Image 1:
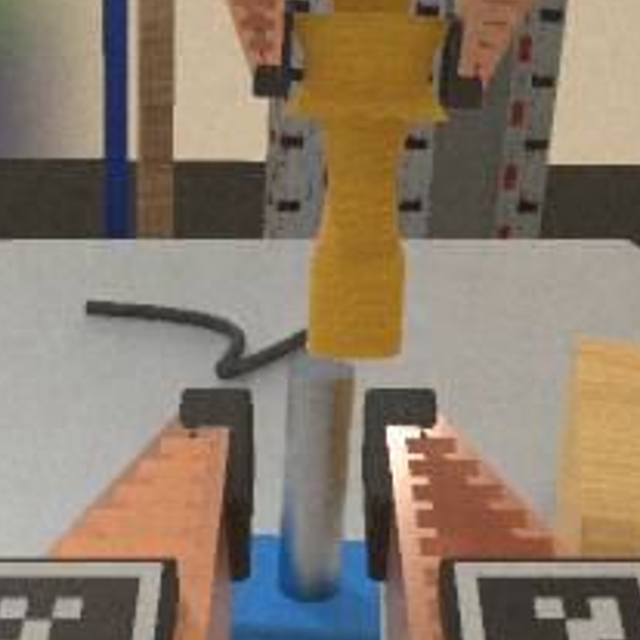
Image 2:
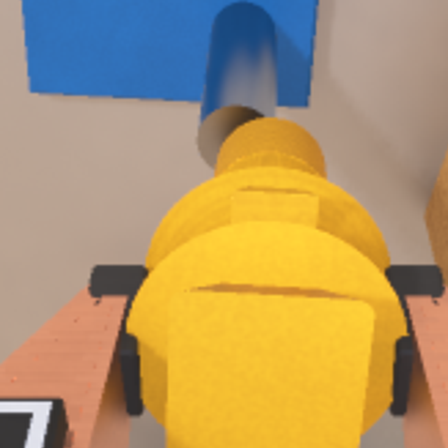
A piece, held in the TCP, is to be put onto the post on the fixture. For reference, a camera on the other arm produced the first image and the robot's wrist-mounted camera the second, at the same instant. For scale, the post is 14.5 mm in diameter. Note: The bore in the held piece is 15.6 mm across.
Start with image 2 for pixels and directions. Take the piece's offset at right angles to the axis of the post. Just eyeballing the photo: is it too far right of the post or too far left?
It's too far right.

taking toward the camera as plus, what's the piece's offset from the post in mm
-2.7 mm

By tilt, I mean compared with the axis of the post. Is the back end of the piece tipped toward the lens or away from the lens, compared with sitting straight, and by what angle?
Toward the lens, 10.0°

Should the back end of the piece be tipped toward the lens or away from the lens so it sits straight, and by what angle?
Away from the lens, 10.0°
